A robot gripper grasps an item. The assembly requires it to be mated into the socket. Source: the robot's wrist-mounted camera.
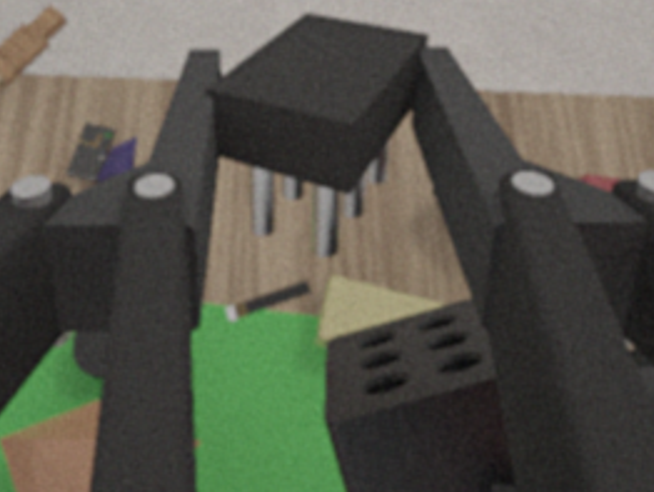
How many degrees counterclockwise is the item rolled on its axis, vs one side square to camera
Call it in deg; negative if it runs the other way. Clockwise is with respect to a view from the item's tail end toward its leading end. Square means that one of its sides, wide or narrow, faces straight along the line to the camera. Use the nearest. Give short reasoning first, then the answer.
Across its leading end, its midline runs from [285, 190] to [360, 212]
Square to the camera, that would run from [281, 199] to [363, 202]
So it's rolled about 24° clockwise
Answer: -24
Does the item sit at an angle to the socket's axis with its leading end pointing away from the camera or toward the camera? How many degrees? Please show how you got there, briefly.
If it were straight, the item would be seen about 85° from end-on
It's seen about 55° from end-on
Its tail end leans 85 - 55 = 30° toward the camera, so its leading end points away from the camera
Answer: Away, 30°
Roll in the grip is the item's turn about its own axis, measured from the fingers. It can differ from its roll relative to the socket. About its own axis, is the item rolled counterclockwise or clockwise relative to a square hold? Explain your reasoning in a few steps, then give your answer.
Across its leading end, its midline runs from [285, 190] to [360, 212]
Square in the fingers, that would run from [281, 201] to [363, 201]
So it's rolled about 28° clockwise
Answer: Clockwise
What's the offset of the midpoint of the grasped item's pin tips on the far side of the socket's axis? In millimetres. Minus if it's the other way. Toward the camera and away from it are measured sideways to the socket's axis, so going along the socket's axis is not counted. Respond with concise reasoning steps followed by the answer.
Leading end at [322, 201], socket at [413, 350]
Gap along the axis ≈ 28.4 mm
Pushed straight in, it lands at [369, 354]
Its miss has a component of 7.8 px away from the camera
Scale that way ≈ 1.77 px/mm
Offset = 7.8 / 1.77 = 4.4 mm
Answer: 4.4
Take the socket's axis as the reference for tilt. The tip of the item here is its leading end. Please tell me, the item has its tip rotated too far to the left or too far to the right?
Too far to the left.
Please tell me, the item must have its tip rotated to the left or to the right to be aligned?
To the right.
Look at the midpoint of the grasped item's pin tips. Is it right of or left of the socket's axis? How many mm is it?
Left, 7.7 mm
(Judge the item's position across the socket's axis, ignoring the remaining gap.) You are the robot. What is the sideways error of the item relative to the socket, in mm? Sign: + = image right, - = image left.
-7.7 mm
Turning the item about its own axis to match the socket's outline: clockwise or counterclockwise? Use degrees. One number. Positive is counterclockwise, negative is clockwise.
28
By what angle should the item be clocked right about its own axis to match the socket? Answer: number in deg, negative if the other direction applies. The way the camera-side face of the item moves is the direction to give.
28
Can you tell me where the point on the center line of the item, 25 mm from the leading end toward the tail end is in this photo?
[324, 80]
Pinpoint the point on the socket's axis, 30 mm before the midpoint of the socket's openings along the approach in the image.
[360, 182]
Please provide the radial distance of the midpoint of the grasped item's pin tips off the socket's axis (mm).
8.9 mm
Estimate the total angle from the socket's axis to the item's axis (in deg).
35°
